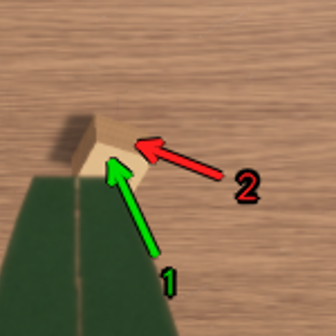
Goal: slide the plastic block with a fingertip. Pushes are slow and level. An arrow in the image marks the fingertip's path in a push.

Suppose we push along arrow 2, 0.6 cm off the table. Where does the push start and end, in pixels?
From (219, 176) to (140, 144)

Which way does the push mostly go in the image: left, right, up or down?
left

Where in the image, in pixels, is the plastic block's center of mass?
(111, 158)

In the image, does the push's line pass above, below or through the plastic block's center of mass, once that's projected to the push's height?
Above it

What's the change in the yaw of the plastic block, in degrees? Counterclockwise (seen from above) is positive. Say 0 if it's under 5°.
25
